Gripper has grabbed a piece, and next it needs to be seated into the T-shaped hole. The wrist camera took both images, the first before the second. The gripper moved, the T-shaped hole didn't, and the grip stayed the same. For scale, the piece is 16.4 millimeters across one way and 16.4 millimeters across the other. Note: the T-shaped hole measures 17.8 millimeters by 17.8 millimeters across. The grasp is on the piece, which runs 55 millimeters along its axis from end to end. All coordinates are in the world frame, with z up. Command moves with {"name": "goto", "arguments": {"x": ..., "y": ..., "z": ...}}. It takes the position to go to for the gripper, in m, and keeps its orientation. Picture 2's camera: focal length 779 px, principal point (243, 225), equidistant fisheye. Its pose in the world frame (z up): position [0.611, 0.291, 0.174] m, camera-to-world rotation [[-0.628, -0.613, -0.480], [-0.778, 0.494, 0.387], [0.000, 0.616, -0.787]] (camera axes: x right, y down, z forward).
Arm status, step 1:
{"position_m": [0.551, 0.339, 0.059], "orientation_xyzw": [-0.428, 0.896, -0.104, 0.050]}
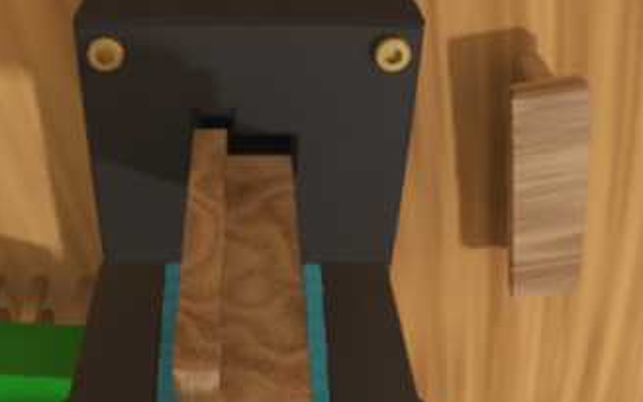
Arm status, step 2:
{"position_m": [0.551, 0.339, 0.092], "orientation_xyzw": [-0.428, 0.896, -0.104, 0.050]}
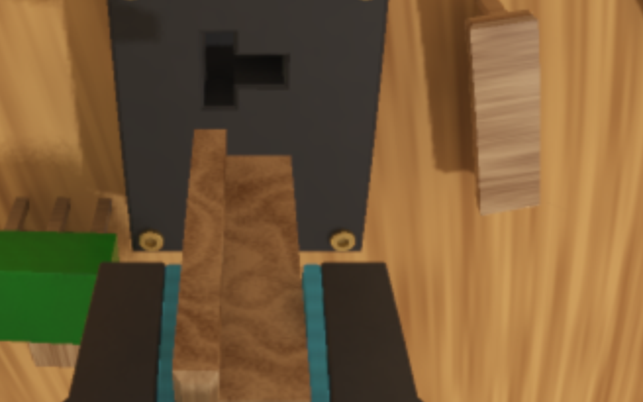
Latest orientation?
[-0.428, 0.896, -0.104, 0.050]
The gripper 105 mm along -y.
{"name": "goto", "arguments": {"x": 0.551, "y": 0.234, "z": 0.092}}
